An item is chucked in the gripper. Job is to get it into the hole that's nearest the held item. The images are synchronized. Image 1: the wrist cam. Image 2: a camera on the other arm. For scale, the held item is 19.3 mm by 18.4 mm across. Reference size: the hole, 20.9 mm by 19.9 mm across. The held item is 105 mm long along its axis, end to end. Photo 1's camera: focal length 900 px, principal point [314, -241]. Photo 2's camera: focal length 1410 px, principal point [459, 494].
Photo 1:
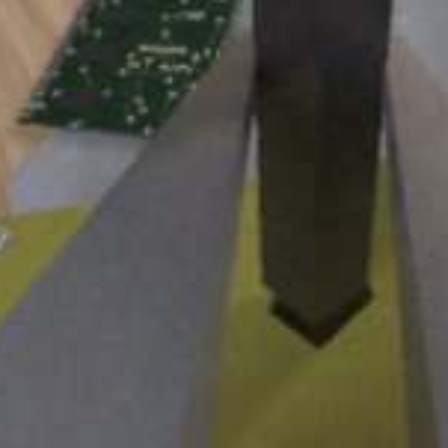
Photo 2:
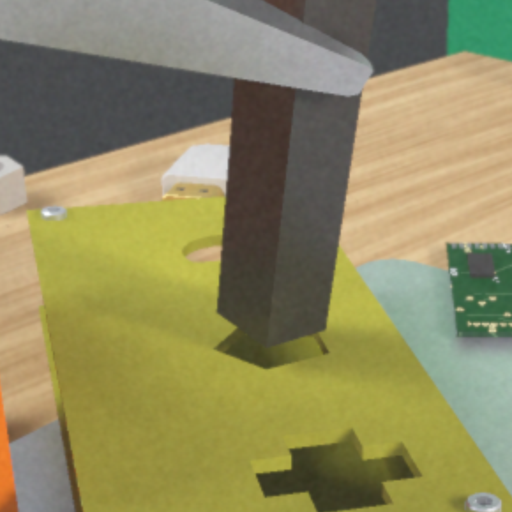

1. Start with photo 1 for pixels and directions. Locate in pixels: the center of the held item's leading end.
[314, 268]
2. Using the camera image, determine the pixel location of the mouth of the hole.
[320, 285]
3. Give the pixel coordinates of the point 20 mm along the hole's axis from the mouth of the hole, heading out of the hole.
[286, 233]
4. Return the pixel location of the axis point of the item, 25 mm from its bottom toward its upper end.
[317, 189]
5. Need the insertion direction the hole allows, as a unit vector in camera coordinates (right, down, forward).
[0.31, 0.78, 0.55]
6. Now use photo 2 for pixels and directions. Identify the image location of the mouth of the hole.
[273, 343]
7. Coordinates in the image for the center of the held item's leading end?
[273, 311]
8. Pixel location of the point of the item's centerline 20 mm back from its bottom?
[283, 221]
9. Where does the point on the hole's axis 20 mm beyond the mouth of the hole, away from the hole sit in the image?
[269, 238]
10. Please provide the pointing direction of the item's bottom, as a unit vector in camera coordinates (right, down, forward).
[-0.18, 0.66, 0.73]
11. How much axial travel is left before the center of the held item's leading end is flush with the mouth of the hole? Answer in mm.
6.6 mm
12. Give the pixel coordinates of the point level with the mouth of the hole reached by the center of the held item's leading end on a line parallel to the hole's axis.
[274, 345]
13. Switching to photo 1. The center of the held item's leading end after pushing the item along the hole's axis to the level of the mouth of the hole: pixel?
[325, 284]
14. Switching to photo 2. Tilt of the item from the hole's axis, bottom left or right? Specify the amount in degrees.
6° left
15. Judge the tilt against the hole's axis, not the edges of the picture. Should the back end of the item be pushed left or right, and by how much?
Left, 6°
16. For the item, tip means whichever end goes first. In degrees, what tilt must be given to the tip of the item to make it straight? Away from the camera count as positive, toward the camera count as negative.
-18°
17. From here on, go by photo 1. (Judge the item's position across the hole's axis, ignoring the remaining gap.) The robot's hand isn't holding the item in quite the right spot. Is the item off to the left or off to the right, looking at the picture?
It's off to the right.
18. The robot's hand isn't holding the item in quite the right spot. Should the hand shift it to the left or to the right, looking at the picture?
It should shift it to the left.
